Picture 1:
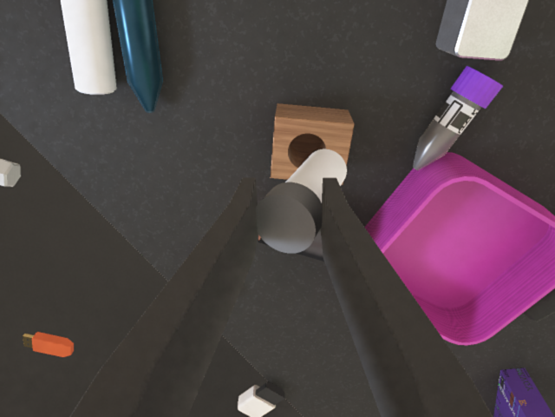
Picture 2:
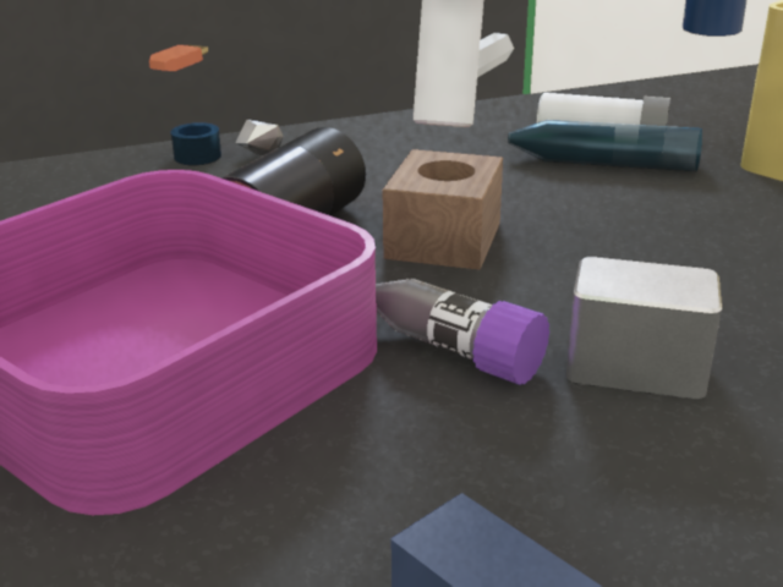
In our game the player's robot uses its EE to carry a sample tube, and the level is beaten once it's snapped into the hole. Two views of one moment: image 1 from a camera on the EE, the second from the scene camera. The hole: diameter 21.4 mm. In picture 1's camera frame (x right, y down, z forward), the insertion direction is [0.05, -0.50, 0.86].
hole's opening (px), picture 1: (307, 152)
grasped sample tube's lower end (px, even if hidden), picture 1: (326, 168)
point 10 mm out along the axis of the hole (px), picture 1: (307, 159)
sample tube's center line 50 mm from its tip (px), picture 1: (291, 214)
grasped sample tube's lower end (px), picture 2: (442, 124)
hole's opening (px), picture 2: (446, 170)
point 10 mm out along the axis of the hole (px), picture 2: (446, 144)
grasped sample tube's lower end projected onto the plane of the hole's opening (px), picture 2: (441, 179)
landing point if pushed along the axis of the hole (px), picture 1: (324, 153)
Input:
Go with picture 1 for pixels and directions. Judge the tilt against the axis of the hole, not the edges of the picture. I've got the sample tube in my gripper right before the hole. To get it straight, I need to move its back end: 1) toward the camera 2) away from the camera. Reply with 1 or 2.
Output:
2
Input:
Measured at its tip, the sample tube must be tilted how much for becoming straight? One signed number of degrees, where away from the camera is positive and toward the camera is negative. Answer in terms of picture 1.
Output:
-4°
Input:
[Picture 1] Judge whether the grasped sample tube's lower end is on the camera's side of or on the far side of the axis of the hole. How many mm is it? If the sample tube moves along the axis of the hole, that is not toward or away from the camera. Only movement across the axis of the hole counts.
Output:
far side, 2 mm
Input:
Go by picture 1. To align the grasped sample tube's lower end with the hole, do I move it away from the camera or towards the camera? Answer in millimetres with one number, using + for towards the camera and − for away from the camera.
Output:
+2
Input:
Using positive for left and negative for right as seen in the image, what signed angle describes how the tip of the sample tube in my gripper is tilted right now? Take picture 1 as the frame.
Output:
-20°
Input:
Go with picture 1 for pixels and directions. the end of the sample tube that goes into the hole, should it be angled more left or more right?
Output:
left
